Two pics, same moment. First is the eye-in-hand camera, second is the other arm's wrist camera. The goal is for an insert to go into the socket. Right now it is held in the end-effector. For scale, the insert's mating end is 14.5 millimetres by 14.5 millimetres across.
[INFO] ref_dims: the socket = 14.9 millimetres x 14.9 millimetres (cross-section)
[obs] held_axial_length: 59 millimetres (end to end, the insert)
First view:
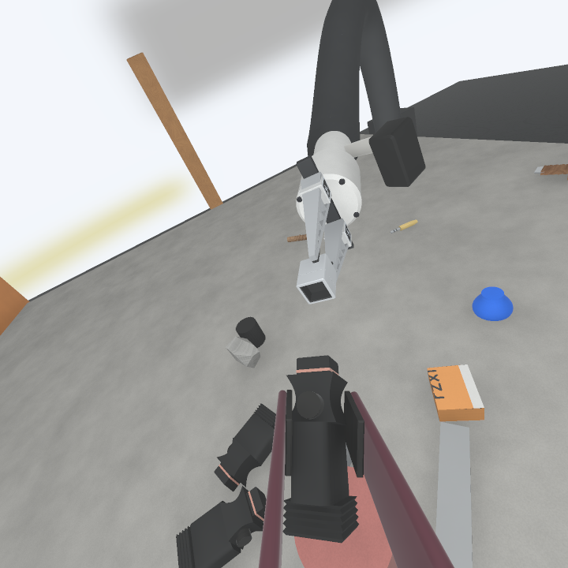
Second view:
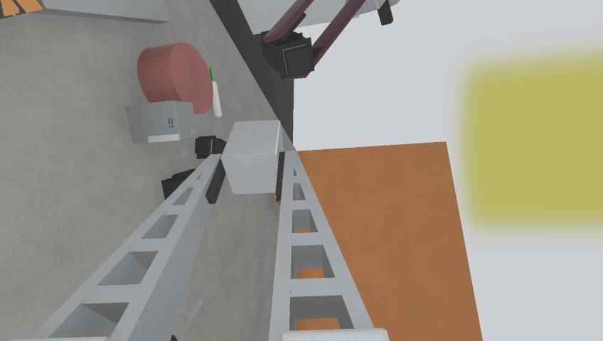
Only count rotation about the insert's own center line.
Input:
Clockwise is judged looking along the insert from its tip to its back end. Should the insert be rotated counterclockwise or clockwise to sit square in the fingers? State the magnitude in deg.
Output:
Counterclockwise, 23°
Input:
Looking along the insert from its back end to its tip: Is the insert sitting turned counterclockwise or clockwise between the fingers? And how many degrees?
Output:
Counterclockwise, 23°
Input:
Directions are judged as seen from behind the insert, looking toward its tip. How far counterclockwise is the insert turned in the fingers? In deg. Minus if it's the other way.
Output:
+23
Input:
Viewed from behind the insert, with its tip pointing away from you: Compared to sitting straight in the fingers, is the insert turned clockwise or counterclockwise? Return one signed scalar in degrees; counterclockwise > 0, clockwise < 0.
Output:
+23
